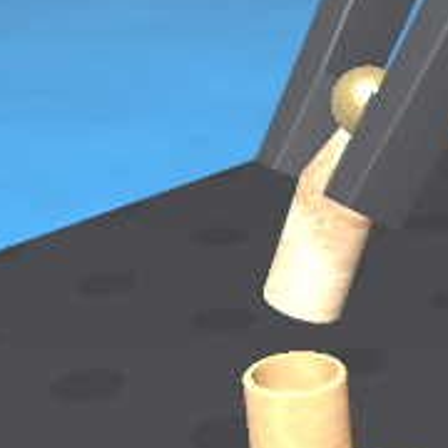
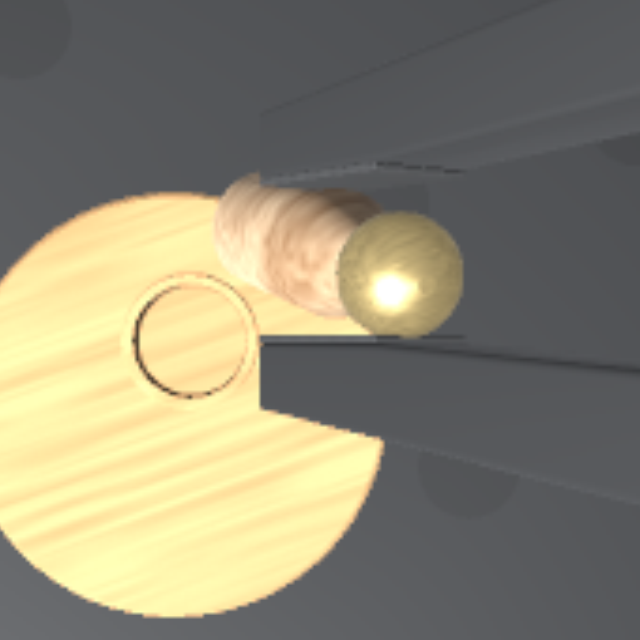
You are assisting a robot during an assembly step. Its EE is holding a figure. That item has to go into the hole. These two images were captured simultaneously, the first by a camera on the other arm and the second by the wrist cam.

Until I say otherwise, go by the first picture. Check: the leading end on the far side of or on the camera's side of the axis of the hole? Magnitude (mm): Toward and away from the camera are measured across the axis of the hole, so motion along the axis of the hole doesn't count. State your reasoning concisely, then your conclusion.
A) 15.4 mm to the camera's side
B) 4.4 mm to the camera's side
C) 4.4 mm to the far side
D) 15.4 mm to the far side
Leading end at x=301, y=305, hole at x=295, y=372
Gap along the axis ≈ 4.9 mm
Pushed straight in, it lands at x=303, y=332
Its miss has a component of 39.9 px away from the camera
Scale that way ≈ 2.59 px/mm
Offset = 39.9 / 2.59 = 15.4 mm
So: D
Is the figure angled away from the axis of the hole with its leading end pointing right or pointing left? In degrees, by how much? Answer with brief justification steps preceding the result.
Leading end at x=301, y=305
30 mm back along its center line: x=355, y=144
If it were straight, that would be at x=286, y=133
The difference has a component of 68.1 px right
At about 6.39 px/mm, that's 68.1 / 6.39 = 10.7 mm
Its tail end leans asin(10.7 / 30) = 21° that way, so its leading end points left
So: Left, 21°
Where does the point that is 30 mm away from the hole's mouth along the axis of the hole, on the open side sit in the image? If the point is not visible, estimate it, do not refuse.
x=279, y=195
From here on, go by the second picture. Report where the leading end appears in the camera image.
x=265, y=228
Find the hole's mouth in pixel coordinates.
x=190, y=340
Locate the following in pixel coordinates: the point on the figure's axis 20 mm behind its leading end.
x=330, y=251
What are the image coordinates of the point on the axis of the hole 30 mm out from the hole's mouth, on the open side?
x=183, y=341
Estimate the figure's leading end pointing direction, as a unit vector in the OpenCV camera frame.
[-0.38, -0.19, 0.91]
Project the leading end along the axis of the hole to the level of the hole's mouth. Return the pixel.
x=264, y=231
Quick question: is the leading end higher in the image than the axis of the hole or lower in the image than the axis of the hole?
Higher
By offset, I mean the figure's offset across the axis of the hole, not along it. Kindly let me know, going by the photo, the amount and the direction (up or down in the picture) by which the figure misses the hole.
Up, 12.9 mm
